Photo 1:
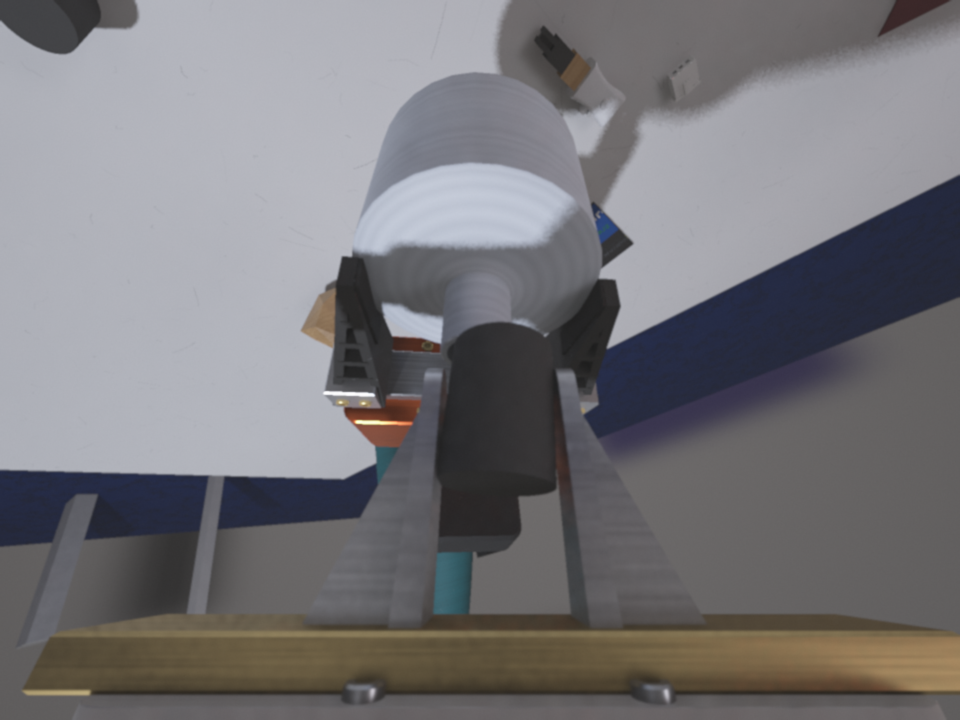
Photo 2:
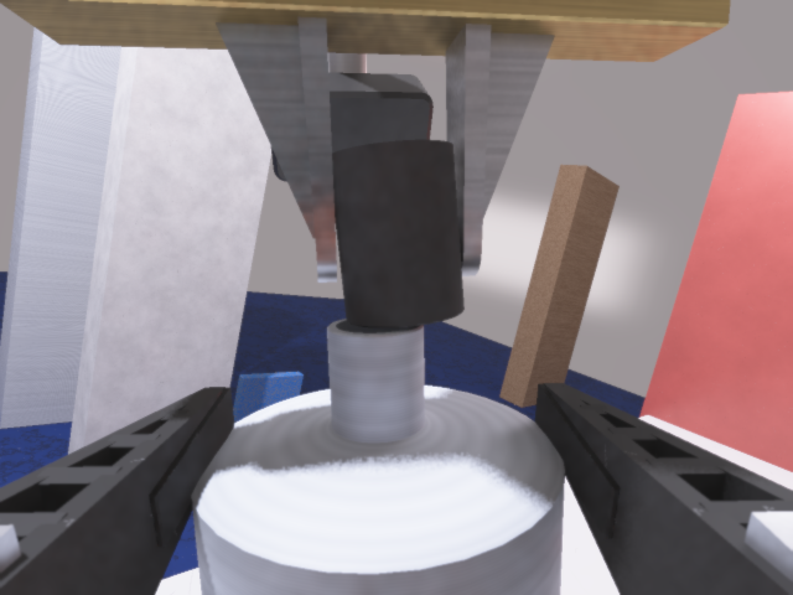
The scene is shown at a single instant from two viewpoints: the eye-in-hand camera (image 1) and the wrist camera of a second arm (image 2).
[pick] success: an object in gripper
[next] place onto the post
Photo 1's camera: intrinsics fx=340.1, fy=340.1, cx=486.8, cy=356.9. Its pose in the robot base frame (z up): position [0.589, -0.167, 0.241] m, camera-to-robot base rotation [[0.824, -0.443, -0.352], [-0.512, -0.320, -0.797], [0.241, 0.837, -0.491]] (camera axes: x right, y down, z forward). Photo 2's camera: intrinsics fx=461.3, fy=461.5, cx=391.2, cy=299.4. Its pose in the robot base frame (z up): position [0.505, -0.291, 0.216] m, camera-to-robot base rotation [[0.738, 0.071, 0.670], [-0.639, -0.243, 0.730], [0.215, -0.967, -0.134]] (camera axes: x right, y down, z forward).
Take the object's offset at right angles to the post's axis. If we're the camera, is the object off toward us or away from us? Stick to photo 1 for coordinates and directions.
toward us
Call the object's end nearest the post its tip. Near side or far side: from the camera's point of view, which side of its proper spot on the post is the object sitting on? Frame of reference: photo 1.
Near side
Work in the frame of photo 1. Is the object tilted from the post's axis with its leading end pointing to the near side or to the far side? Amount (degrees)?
0°
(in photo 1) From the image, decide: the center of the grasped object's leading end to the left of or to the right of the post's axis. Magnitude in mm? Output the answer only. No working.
6 mm right
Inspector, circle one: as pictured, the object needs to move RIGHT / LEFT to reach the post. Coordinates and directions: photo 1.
Left
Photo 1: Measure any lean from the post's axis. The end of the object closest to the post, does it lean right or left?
It leans right.
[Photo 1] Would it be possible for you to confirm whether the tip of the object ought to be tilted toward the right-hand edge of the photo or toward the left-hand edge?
It ought to be tilted toward the left-hand edge.
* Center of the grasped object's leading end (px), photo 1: (502, 350)
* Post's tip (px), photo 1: (476, 354)
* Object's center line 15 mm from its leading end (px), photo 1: (499, 411)
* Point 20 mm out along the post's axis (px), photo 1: (475, 436)
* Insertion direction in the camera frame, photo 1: [0.00, -0.85, 0.52]
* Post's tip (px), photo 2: (375, 324)
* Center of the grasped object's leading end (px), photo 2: (405, 314)
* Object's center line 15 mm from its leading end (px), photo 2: (397, 234)
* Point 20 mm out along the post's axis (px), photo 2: (371, 211)
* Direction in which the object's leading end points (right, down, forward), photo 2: [0.09, 0.98, 0.16]
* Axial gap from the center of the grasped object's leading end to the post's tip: 1 mm
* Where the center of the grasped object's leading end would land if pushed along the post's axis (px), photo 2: (405, 318)
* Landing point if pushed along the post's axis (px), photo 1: (502, 347)
